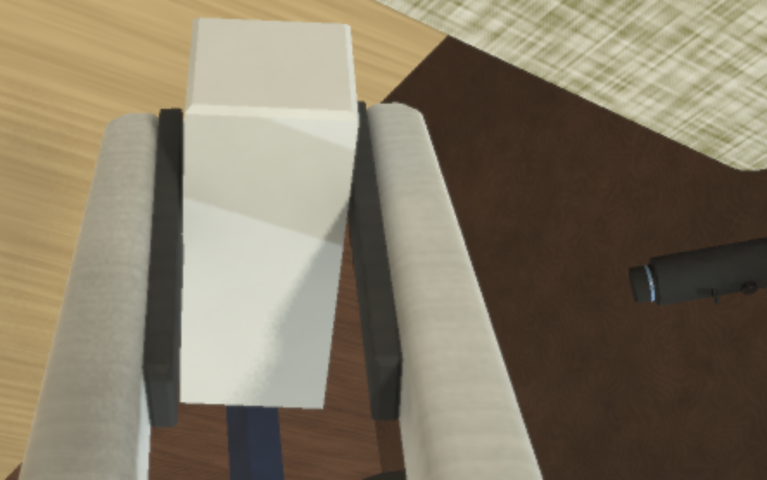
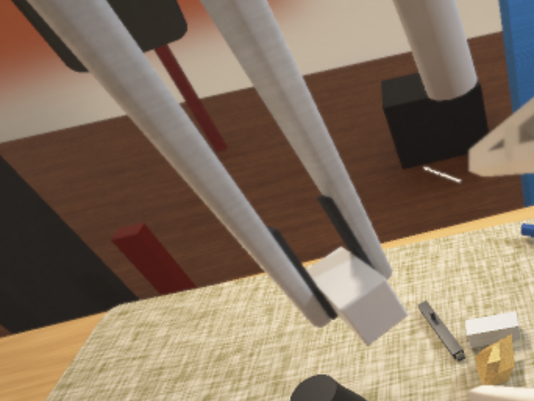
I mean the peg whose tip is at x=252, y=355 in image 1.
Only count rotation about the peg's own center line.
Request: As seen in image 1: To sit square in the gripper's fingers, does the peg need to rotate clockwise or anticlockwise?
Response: anticlockwise
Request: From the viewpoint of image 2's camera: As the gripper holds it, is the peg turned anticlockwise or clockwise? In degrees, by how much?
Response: anticlockwise, 2°
